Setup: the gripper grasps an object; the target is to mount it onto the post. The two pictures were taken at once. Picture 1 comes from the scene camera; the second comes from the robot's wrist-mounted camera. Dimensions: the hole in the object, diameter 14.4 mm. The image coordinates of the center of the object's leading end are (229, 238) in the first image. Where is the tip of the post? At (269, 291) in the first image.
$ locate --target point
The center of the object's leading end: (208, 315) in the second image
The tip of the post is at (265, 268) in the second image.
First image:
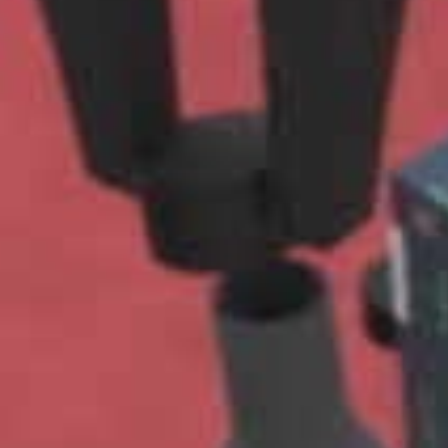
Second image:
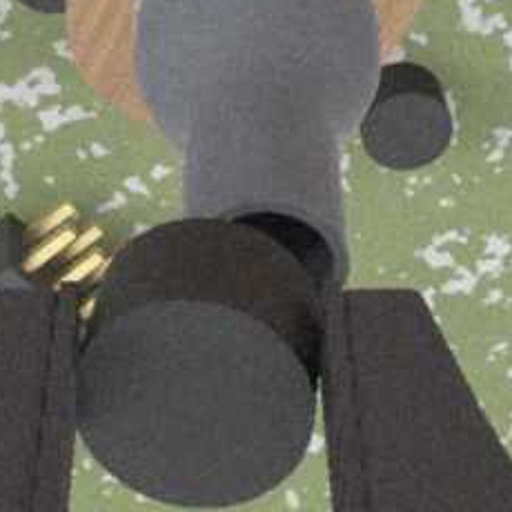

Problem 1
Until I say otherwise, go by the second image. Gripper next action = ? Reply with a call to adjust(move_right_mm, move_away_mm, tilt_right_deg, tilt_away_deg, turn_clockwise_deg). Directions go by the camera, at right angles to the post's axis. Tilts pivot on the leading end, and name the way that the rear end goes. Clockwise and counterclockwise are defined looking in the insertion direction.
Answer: adjust(4.5, 0.2, 6, 6, 0)
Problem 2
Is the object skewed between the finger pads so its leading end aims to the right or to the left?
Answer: Right
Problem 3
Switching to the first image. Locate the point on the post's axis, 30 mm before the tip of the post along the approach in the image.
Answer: (230, 59)
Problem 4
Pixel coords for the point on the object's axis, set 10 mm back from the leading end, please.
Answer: (213, 155)
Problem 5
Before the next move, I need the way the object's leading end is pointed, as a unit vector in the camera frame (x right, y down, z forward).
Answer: [0.16, 0.87, 0.47]
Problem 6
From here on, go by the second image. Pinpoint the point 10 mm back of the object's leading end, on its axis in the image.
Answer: (193, 397)
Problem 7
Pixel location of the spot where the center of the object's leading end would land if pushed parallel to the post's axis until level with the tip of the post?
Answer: (209, 266)
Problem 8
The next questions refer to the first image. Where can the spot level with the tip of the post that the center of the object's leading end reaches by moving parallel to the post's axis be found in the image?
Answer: (237, 280)
